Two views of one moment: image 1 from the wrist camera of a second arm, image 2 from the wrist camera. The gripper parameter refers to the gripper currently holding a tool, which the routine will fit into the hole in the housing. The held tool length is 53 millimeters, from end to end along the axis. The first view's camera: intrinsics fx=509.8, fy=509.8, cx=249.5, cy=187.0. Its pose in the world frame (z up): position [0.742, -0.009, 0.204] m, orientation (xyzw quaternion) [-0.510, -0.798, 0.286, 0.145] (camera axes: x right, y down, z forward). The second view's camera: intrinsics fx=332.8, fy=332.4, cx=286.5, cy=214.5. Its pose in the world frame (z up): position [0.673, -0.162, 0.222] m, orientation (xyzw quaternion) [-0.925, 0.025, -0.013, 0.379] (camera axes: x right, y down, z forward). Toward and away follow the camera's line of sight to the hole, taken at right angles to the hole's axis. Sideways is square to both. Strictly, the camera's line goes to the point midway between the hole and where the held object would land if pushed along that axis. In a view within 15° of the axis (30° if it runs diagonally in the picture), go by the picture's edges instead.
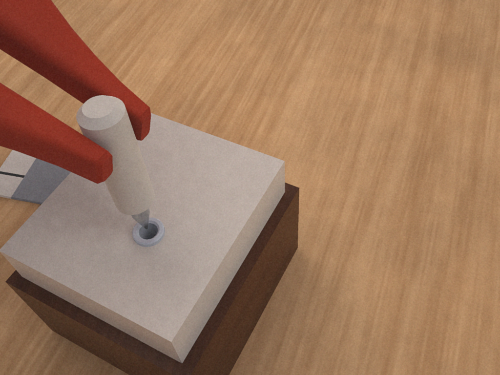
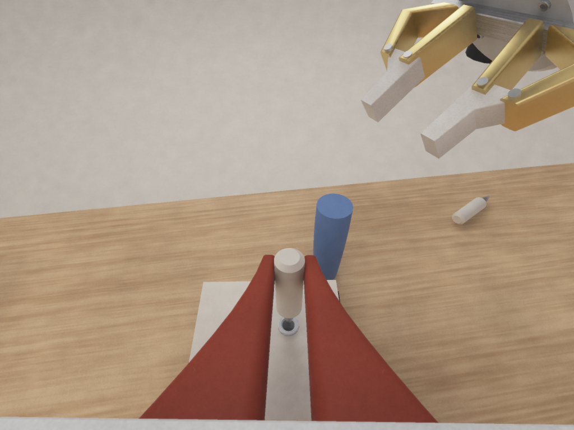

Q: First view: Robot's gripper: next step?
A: It's lined up and straight, so slide it straight in.
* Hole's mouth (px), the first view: x=147, y=230
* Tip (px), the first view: x=146, y=228
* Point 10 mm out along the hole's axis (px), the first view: x=140, y=212
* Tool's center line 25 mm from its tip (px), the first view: x=127, y=179
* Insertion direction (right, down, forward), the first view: [0.06, 0.60, 0.79]
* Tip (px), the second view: x=288, y=322
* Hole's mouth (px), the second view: x=288, y=324
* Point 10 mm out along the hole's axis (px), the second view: x=288, y=314
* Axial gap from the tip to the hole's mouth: 1.5 mm
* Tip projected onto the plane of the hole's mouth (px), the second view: x=288, y=324
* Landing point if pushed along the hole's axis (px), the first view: x=147, y=230
